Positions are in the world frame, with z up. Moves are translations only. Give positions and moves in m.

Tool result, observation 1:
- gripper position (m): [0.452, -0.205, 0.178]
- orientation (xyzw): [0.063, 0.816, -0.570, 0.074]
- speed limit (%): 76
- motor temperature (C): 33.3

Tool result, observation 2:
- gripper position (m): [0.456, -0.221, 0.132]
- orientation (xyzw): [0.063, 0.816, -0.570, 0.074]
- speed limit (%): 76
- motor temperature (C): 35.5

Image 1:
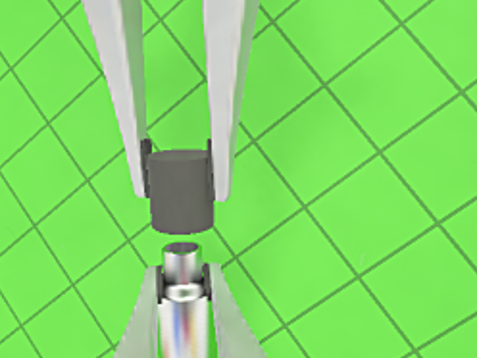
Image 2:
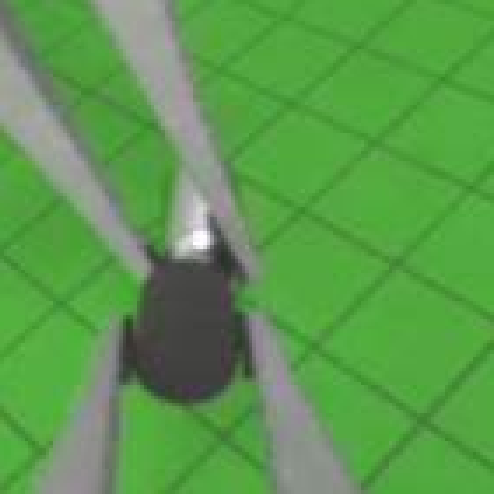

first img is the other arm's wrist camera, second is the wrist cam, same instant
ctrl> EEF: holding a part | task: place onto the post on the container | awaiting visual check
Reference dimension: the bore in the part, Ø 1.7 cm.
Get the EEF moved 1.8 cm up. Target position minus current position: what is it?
[0.000, 0.000, 0.018]
